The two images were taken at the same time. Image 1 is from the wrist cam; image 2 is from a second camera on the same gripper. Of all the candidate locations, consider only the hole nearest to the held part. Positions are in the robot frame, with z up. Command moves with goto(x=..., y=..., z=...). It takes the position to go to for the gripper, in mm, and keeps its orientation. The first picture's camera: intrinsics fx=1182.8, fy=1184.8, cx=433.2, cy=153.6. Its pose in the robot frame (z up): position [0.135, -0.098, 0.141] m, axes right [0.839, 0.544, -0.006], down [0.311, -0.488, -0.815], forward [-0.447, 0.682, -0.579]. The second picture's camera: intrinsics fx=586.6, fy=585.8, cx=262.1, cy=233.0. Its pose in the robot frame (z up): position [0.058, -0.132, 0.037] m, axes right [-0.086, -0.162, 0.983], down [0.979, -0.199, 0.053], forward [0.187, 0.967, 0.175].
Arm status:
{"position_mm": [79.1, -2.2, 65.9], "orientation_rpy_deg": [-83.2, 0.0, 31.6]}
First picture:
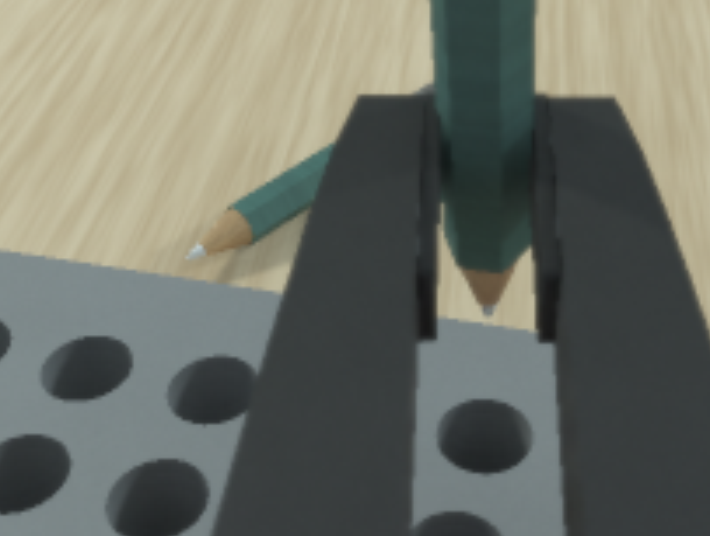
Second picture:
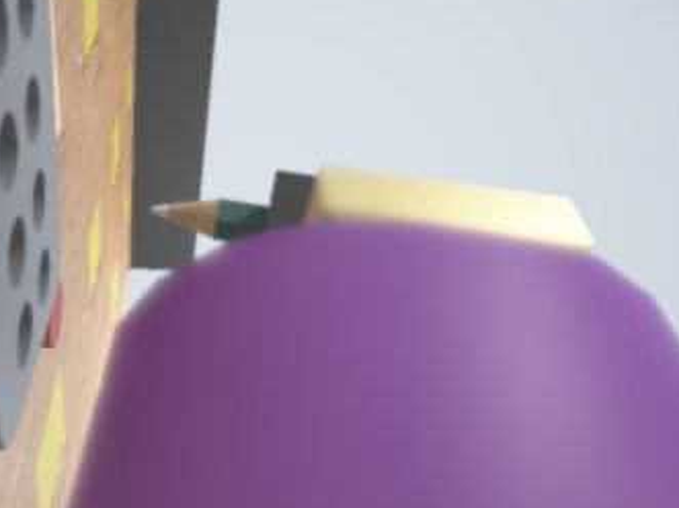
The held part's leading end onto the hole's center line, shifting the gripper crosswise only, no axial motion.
goto(x=78.6, y=-1.5, z=65.9)
